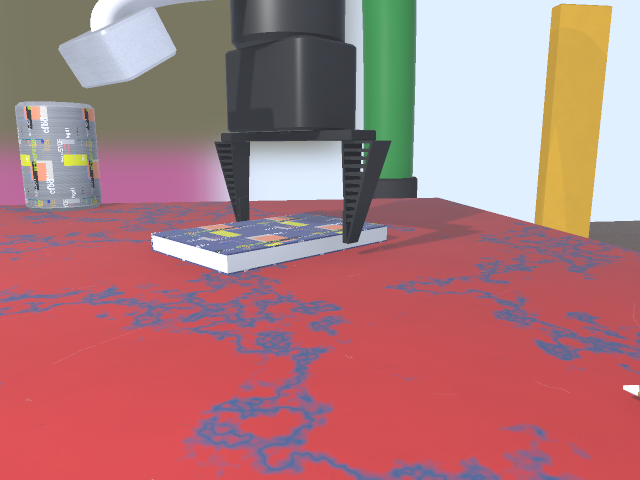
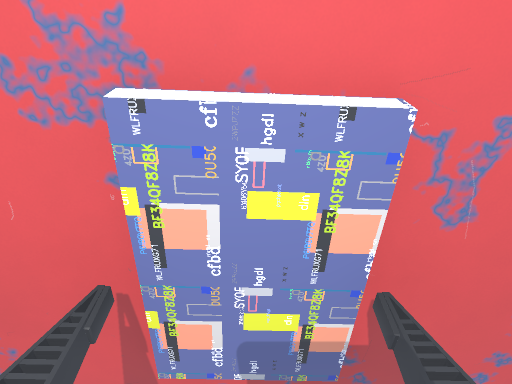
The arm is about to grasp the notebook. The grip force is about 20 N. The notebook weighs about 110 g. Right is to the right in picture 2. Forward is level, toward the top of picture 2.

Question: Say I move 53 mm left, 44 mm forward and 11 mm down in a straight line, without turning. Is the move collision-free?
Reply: No
